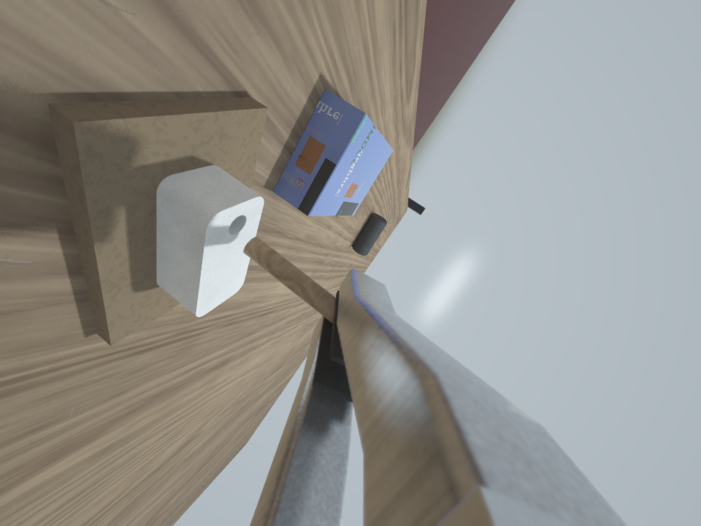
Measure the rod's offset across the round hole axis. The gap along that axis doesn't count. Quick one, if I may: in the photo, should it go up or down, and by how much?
Up, 2.8 mm
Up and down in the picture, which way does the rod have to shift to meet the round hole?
Up
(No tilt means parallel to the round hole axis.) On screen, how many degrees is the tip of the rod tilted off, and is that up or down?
2°, up
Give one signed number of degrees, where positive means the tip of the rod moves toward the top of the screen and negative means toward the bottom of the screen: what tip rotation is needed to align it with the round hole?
-2
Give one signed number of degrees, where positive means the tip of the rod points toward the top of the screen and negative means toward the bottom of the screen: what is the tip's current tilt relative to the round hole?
2
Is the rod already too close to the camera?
No
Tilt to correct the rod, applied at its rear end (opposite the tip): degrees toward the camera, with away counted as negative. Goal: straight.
2°
